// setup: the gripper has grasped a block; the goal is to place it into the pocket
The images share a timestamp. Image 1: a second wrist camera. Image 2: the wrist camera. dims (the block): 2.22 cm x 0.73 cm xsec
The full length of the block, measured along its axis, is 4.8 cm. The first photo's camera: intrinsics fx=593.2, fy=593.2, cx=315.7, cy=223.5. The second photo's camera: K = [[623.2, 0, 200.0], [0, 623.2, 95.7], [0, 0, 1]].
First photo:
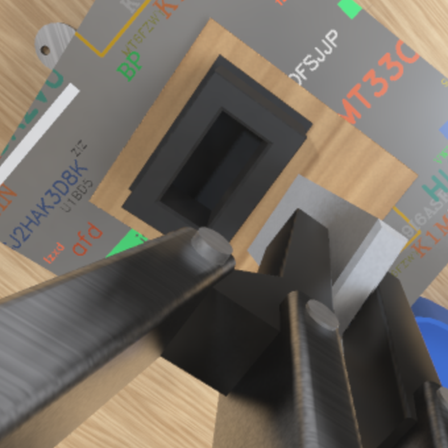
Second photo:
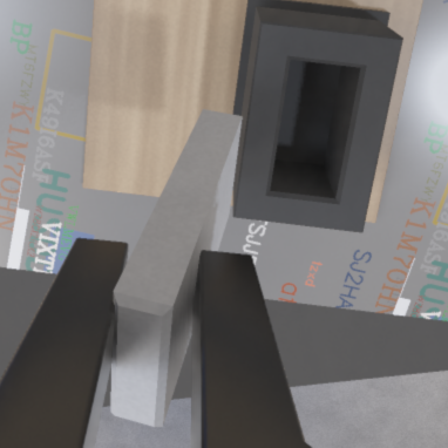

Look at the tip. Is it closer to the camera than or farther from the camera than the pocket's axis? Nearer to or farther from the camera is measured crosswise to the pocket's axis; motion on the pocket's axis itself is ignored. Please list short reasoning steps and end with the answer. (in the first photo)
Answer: The first photo: tip at [283, 219], pocket at [213, 173]
The second photo: tip at [217, 160], pocket at [314, 132]
Let g be the gap along the axis, d the offset away from the first photo's camera, and s the offset to the right in the first photo
s ≈ 19.1 mm
In the first photo it looks 3.8 mm out along the axis: 0.25 g + 0.94 d - 0.24 s = 3.8
In the second photo it looks -1.3 mm out along the axis: 0.36 g - 0.93 d - 0.04 s = -1.3
Solving: g = 12.8 mm, d = 5.5 mm
So: farther

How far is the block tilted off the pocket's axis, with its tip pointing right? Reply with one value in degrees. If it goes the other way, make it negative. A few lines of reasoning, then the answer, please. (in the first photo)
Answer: Tip at [283, 219]
30 mm back along its center line: [324, 254]
If it were straight, that would be at [286, 265]
The difference has a component of 36.4 px right
At about 5.03 px/mm, that's 36.4 / 5.03 = 7.2 mm
Its tail end leans asin(7.2 / 30) = 14° that way, so its tip points left
So: -14

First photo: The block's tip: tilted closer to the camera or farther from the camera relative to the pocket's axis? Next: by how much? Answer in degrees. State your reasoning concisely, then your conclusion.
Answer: Tip at [283, 219]
30 mm back along its center line: [324, 254]
If it were straight, that would be at [286, 265]
The difference has a component of 14.9 px closer to the camera
At about 4.73 px/mm, that's 14.9 / 4.73 = 3.2 mm
Its tail end leans asin(3.2 / 30) = 6° that way, so its tip points farther from the camera
So: farther, 6°

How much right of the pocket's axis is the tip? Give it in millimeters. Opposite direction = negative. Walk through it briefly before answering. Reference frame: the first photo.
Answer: Tip at [283, 219], pocket at [213, 173]
Gap along the axis ≈ 12.4 mm
Pushed straight in, it lands at [282, 204]
Its miss has a component of 73.5 px right
Scale that way ≈ 3.86 px/mm
Offset = 73.5 / 3.86 = 19.0 mm
So: 19.0
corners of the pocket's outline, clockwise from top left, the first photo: [222, 110], [268, 144], [204, 231], [158, 201]
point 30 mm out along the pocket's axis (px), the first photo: [199, 206]
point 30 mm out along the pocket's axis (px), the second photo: [339, 196]
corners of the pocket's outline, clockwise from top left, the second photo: [290, 60], [361, 68], [336, 200], [270, 192]
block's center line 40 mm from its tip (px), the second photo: [155, 320]
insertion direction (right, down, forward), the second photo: [0.04, -0.29, 0.96]
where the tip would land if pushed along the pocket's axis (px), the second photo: [218, 138]
